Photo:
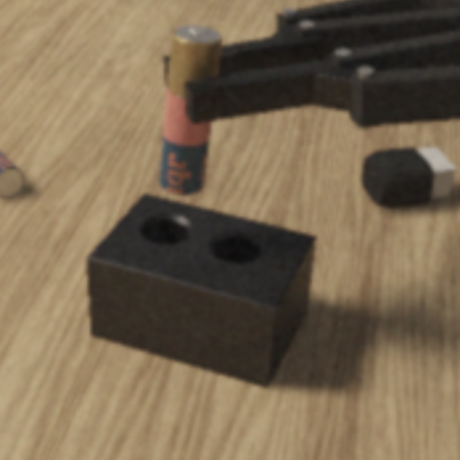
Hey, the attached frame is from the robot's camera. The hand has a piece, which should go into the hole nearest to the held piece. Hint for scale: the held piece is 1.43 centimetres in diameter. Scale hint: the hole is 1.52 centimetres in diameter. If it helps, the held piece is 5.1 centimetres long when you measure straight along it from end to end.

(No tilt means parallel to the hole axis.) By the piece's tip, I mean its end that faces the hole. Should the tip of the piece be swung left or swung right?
It should be swung right.
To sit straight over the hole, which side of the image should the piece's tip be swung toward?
Right
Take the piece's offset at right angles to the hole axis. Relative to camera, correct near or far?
Far
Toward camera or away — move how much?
6 mm away from the camera.
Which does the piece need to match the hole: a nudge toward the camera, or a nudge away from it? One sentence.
It needs a nudge away from the camera.
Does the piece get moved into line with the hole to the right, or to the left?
left
